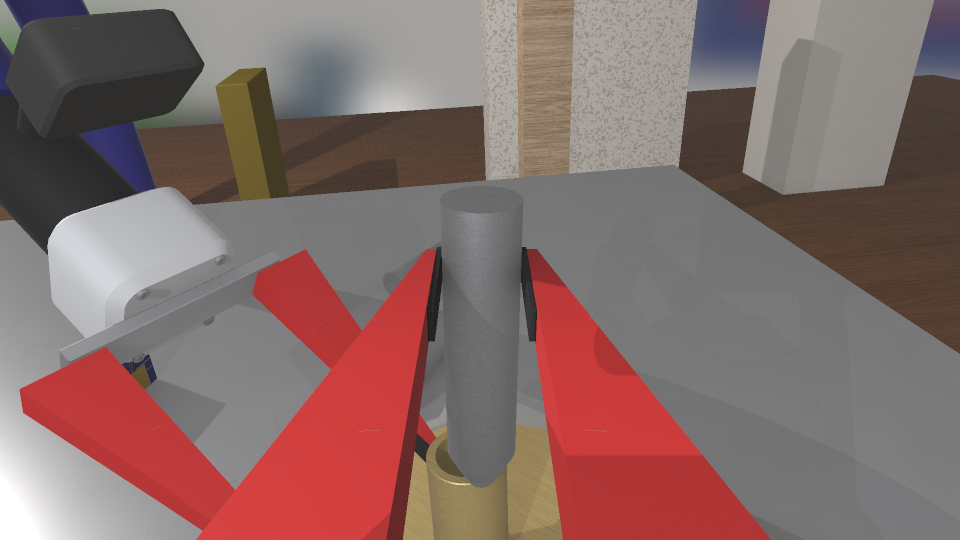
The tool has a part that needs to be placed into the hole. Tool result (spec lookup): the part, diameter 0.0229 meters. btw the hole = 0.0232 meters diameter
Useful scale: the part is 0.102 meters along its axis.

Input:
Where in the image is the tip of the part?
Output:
(481, 477)

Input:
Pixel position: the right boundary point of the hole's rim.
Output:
(497, 451)

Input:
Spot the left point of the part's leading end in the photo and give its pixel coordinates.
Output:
(467, 477)

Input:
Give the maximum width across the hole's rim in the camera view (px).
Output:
62

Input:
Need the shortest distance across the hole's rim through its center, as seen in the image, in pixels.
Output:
44

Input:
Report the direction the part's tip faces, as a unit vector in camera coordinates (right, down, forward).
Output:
[0.00, 0.90, 0.44]

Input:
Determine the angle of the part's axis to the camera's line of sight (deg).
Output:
45

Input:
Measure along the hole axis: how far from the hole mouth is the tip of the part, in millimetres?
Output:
4.1 mm

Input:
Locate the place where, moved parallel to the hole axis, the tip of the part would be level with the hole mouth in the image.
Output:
(481, 486)

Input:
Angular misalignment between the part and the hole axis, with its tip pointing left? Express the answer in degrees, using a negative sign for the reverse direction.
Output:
+2

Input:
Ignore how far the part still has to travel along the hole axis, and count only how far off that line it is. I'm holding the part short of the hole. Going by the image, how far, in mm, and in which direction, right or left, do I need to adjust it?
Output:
5.0 mm, left

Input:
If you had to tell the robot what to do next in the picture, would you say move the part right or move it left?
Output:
I'd say move it left.

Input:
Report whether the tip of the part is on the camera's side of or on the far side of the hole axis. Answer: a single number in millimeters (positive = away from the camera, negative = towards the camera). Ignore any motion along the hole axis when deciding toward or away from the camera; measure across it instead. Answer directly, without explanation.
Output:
-16.3

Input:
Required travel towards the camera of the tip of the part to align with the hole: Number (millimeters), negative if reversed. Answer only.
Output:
-16.3

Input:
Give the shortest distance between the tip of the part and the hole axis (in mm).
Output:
17.1
